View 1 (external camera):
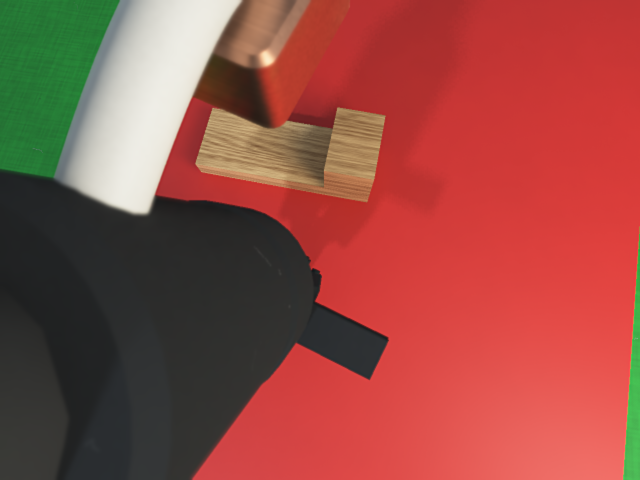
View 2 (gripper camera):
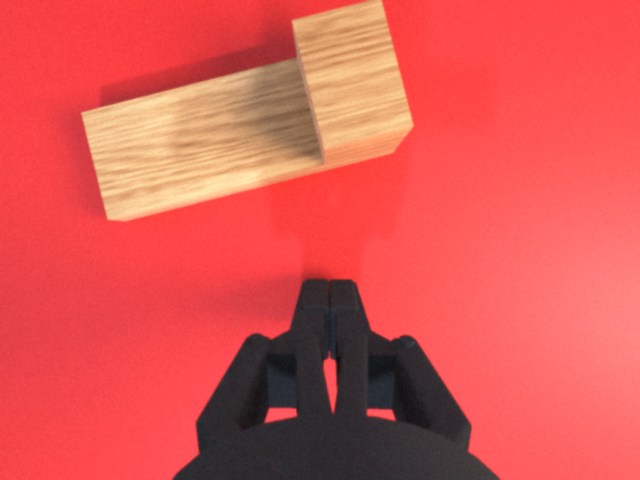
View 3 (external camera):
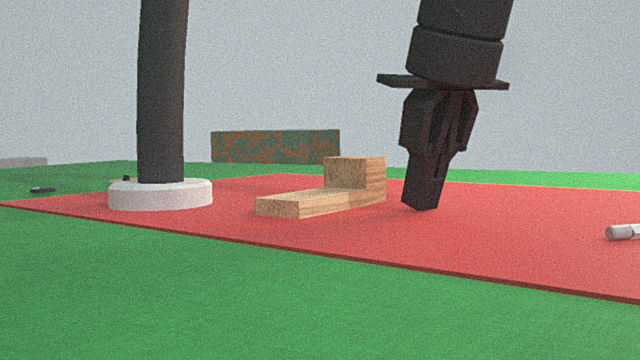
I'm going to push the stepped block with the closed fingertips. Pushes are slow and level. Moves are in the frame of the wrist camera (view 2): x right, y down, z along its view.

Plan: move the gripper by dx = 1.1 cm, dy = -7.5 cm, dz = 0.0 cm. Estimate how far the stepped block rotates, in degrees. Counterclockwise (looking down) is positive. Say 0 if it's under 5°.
23

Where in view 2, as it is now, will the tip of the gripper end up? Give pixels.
(354, 125)

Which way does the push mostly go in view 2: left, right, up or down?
up

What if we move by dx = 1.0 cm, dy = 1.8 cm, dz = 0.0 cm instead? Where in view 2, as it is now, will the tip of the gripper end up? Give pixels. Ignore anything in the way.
(351, 345)

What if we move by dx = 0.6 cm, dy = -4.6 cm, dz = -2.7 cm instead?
(347, 185)

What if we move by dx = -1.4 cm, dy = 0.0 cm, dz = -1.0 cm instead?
(294, 306)

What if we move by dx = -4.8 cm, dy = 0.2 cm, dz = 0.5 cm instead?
(218, 305)
